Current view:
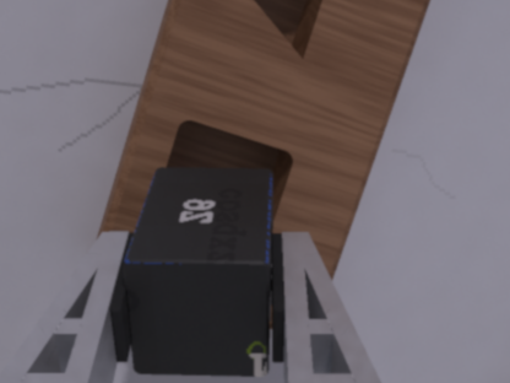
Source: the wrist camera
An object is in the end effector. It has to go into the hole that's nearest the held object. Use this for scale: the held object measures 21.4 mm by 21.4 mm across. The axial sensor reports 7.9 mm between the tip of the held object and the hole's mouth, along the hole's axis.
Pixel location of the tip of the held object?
(215, 219)

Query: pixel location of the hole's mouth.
(221, 193)

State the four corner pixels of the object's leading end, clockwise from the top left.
(154, 166), (273, 168), (272, 269), (162, 267)

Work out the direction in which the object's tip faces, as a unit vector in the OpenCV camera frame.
[0.03, -0.50, 0.87]

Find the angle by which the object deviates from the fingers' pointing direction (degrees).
4 deg

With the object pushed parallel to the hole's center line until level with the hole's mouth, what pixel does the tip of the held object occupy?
(210, 211)

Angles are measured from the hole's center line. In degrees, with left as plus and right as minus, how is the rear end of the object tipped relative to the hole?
+12°

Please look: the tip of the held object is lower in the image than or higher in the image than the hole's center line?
Lower

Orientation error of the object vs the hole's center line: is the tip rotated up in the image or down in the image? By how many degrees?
Up, 17 deg

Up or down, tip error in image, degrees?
Up 17°

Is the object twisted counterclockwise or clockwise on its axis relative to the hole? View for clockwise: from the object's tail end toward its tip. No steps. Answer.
Counterclockwise

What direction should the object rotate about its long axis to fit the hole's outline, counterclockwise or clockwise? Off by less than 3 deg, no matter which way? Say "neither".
Clockwise

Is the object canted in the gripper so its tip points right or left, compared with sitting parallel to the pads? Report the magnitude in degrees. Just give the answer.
Right, 2 deg

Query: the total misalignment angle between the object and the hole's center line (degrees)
21 deg
